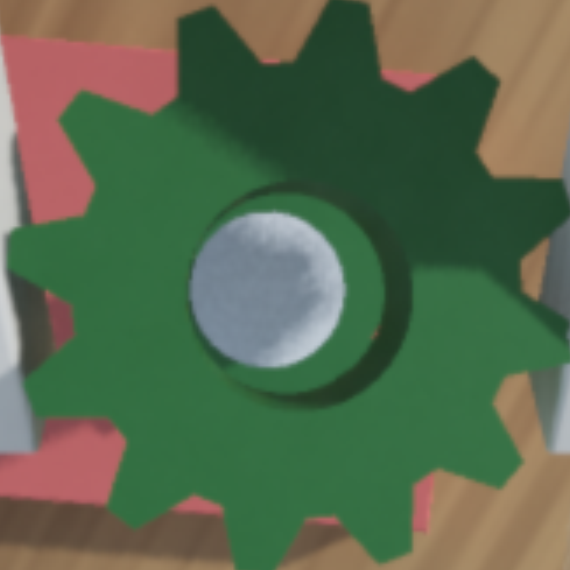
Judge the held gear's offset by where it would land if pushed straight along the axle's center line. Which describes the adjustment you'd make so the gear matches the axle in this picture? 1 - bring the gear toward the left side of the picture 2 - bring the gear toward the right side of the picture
1
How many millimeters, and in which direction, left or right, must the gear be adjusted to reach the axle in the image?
1.8 mm, left
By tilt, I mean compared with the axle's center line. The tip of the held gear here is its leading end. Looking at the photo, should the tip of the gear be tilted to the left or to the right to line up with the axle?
To the right.
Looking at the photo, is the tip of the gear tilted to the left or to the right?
To the left.
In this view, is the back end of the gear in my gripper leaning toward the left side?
No
